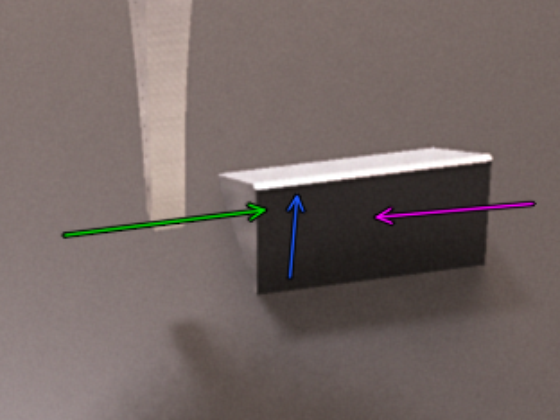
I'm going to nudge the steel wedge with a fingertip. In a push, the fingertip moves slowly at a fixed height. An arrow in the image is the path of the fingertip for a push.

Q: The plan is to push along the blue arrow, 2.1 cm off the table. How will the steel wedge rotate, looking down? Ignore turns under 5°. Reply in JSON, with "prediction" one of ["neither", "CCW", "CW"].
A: {"prediction": "CW"}
